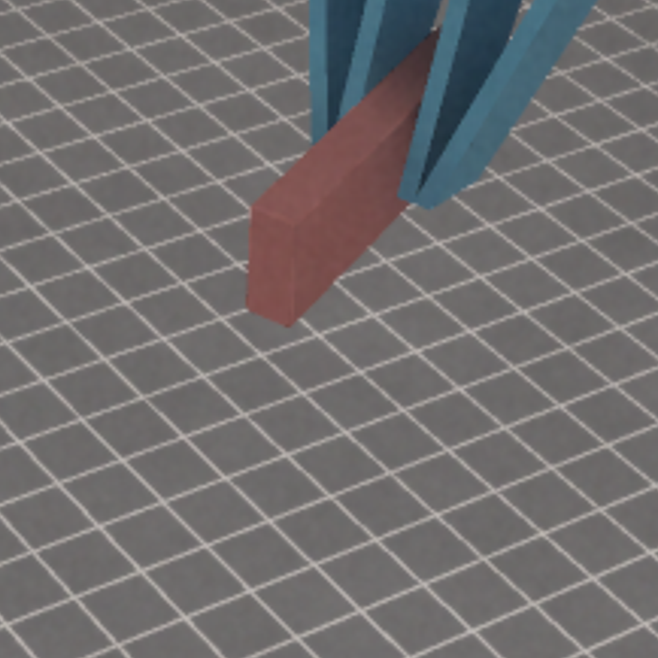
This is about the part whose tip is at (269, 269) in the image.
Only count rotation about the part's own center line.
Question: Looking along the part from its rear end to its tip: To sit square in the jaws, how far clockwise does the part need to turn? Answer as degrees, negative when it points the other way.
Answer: -3
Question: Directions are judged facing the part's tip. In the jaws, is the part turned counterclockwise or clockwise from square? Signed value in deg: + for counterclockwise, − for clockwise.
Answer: 3
